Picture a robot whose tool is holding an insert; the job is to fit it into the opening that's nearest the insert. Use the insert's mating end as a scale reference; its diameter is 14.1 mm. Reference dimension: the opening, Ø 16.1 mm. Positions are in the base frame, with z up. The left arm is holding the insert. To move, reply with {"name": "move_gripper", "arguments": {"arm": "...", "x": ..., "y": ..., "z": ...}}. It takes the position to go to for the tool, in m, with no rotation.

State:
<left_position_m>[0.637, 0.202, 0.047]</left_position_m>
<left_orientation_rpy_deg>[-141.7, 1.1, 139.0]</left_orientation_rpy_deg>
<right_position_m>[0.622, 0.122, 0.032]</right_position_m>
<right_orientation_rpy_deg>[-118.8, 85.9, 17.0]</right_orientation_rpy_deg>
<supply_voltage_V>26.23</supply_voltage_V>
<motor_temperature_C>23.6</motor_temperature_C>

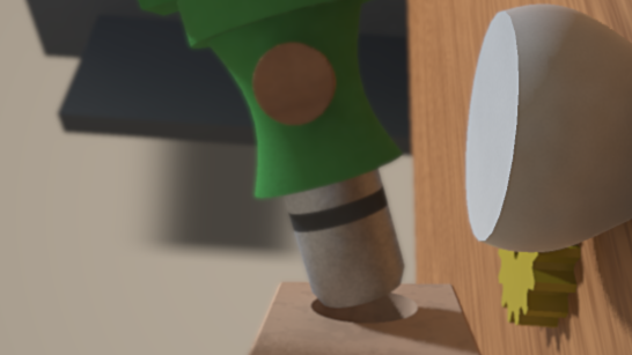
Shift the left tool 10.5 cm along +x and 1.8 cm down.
{"name": "move_gripper", "arguments": {"arm": "left", "x": 0.742, "y": 0.202, "z": 0.029}}
